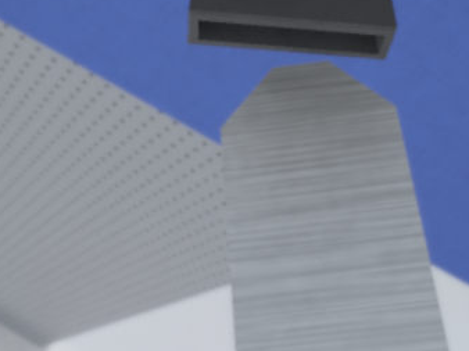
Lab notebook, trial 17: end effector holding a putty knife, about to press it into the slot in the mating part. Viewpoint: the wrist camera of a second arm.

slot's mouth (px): [290, 37]
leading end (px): [300, 65]
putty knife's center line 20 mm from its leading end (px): [320, 211]
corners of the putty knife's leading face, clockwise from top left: [272, 67], [327, 60], [327, 63], [273, 70]
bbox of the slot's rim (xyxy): [197, 20, 385, 54]
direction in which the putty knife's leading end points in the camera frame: [-0.09, -0.86, 0.51]
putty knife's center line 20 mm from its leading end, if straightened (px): [305, 196]

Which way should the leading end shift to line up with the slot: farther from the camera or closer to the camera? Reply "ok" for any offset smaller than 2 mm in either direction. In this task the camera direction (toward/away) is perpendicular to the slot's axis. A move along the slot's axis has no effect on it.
closer

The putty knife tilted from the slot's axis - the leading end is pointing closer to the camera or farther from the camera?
closer

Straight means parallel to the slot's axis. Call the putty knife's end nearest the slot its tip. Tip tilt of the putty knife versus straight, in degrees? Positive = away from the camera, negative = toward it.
-15°

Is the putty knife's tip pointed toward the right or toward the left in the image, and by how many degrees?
Toward the left, 5°

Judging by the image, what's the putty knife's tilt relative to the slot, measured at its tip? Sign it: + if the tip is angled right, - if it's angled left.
-5°

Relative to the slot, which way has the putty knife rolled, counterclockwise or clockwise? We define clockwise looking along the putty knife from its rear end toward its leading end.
counterclockwise

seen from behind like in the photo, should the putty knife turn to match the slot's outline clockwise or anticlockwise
clockwise
